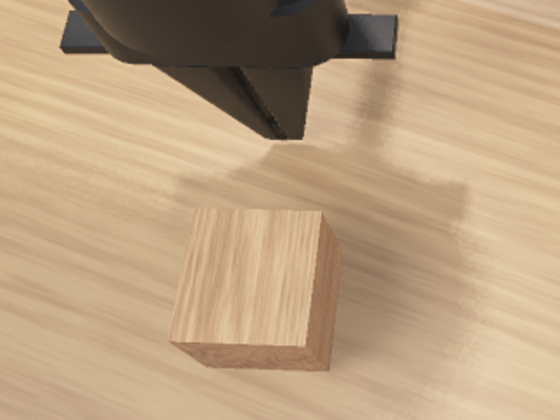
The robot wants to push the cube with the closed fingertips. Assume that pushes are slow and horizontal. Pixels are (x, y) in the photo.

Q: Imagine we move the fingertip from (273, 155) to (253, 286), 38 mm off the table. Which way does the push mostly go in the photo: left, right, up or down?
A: down

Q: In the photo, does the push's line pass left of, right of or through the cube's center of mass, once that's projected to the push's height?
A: Through it

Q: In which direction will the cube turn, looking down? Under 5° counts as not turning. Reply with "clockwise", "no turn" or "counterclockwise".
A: no turn
